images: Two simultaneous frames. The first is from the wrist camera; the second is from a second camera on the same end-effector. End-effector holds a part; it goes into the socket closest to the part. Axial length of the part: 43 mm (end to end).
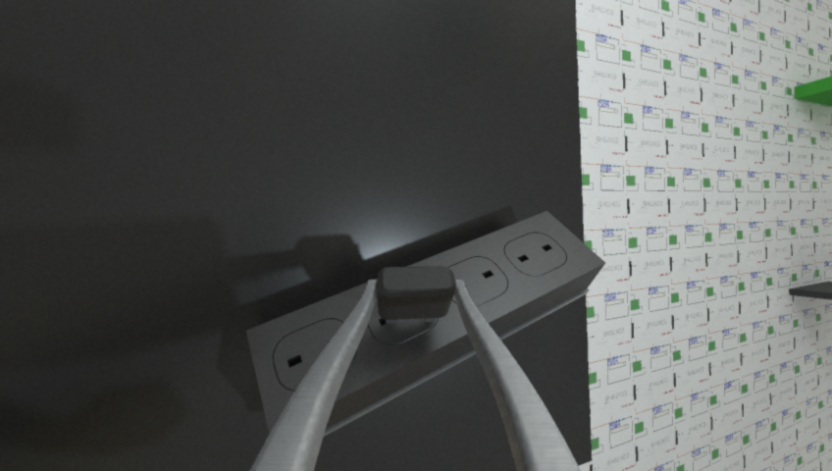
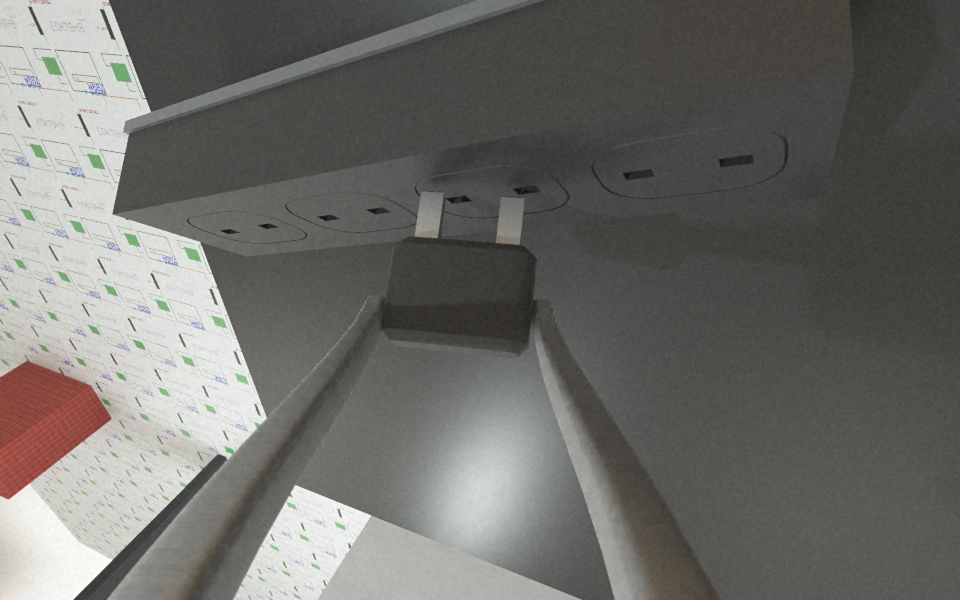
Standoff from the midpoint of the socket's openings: 3.1 mm
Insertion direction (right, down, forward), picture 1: [-0.05, 0.68, 0.73]
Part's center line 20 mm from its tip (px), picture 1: [413, 301]
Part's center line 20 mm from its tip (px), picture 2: [464, 265]
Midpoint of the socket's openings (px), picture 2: [491, 195]
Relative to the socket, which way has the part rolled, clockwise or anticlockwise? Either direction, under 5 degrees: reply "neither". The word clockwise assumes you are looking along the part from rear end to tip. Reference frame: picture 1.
Clockwise
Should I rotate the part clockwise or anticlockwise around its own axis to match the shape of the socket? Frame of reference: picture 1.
Anticlockwise
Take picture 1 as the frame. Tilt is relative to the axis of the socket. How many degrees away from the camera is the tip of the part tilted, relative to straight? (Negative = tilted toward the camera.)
2°
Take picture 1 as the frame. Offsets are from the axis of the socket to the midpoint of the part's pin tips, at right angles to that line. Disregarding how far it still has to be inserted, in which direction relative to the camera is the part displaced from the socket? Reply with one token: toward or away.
toward
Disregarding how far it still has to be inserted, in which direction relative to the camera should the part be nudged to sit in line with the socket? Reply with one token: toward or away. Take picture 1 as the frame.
away
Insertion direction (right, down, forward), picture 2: [0.07, -0.98, 0.19]
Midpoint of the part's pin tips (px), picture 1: [410, 319]
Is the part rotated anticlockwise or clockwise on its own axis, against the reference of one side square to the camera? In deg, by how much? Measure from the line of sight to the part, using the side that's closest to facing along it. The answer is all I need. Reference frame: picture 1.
Anticlockwise, 13 degrees
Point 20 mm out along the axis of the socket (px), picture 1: [402, 294]
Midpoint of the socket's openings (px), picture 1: [402, 312]
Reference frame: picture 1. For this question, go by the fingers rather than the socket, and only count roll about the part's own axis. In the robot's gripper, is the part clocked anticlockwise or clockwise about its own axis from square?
Anticlockwise
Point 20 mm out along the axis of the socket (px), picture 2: [487, 262]
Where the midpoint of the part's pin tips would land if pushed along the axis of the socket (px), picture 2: [474, 185]
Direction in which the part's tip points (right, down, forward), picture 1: [-0.09, 0.65, 0.75]
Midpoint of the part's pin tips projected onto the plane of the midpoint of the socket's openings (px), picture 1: [410, 322]
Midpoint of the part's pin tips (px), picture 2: [473, 196]
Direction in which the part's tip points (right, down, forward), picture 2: [0.11, -0.97, 0.22]
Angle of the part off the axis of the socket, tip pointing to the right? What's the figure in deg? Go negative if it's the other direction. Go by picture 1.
-3
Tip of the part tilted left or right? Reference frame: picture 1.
Left
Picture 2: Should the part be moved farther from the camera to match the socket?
Yes
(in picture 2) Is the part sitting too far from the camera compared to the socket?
No
